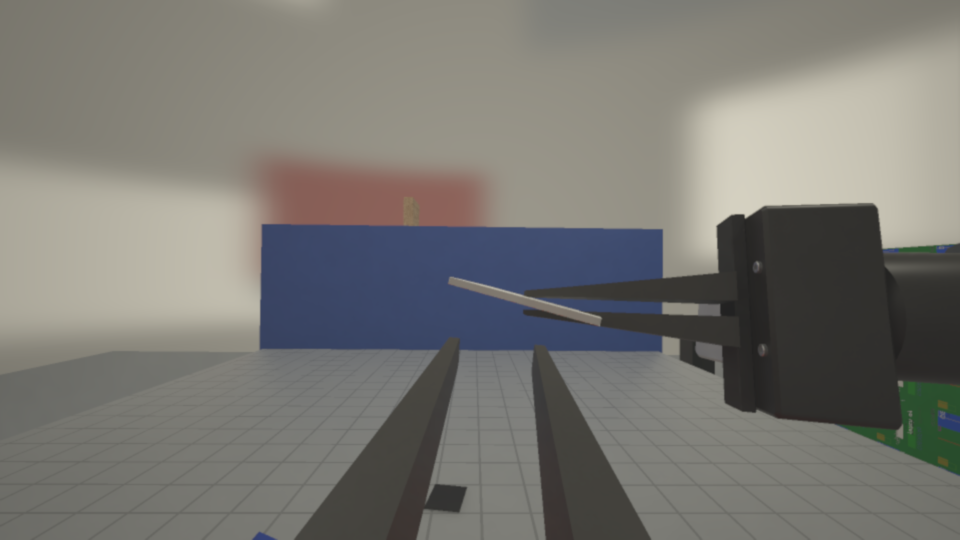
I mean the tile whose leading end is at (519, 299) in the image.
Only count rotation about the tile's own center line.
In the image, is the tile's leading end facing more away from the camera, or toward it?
toward

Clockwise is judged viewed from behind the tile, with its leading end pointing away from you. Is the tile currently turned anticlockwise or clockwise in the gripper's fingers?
anticlockwise
